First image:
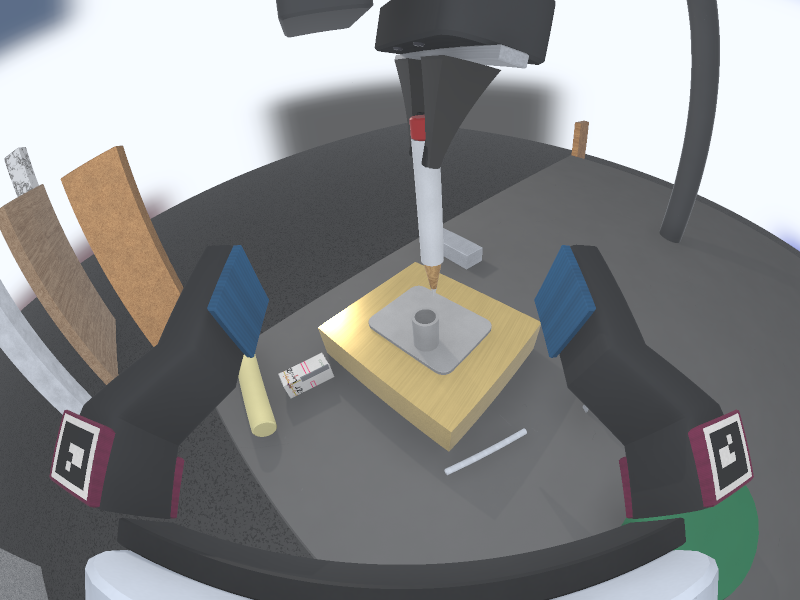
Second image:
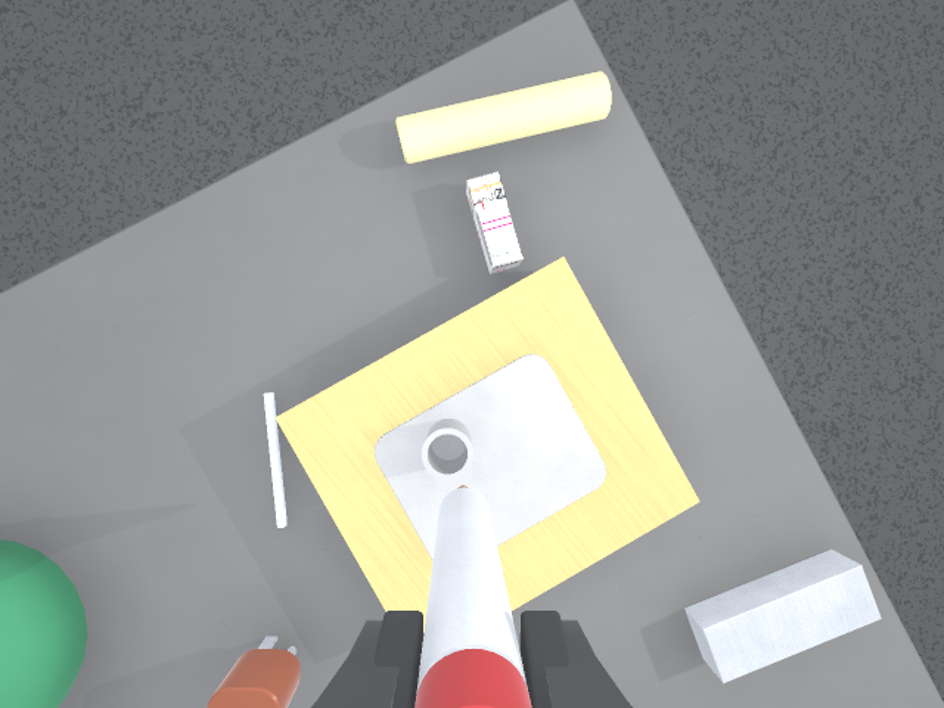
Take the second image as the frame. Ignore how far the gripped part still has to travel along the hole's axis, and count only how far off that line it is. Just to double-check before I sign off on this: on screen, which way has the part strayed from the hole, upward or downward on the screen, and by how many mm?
Downward, 9 mm
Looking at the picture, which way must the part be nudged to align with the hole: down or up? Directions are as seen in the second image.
Up
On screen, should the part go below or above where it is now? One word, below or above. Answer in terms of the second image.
above
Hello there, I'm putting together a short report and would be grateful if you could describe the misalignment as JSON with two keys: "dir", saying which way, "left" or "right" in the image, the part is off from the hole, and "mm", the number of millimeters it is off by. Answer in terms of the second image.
{"dir": "right", "mm": 6}
